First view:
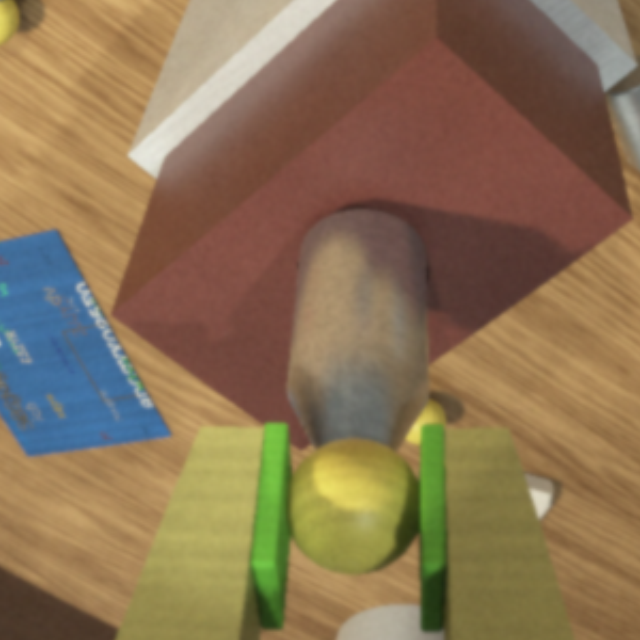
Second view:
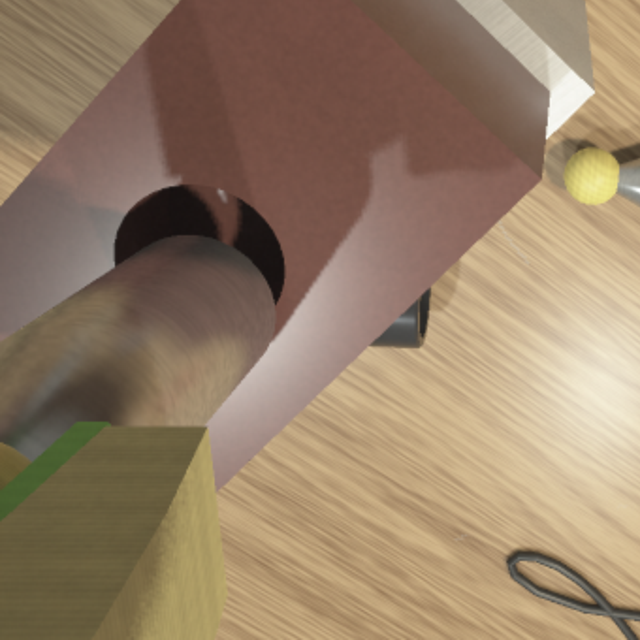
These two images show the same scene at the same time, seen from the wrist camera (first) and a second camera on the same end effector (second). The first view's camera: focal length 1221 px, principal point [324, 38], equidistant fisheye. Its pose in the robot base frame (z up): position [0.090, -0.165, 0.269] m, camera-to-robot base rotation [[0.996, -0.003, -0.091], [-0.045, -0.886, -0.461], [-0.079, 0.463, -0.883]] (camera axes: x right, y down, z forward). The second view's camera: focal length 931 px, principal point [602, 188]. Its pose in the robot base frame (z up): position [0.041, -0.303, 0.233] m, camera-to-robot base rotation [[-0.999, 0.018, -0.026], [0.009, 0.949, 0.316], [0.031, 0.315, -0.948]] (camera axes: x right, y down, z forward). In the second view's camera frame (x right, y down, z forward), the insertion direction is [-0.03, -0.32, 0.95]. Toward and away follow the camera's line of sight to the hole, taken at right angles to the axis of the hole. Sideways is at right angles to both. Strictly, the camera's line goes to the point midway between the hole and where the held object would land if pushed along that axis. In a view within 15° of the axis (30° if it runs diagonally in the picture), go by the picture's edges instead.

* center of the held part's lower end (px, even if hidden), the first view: [362, 255]
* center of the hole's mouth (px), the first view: [362, 273]
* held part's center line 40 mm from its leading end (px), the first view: [354, 506]
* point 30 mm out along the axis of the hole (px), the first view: [348, 438]
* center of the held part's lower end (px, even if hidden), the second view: [198, 308]
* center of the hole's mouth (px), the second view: [200, 264]
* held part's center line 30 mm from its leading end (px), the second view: [22, 465]
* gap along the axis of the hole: 2 mm
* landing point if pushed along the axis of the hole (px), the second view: [204, 302]
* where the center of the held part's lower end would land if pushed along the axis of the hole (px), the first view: [363, 247]
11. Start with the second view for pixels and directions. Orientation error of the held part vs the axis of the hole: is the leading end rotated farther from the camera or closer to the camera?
farther
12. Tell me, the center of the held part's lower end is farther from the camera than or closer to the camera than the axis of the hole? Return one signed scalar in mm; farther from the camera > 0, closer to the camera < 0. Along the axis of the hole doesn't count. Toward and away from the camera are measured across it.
3
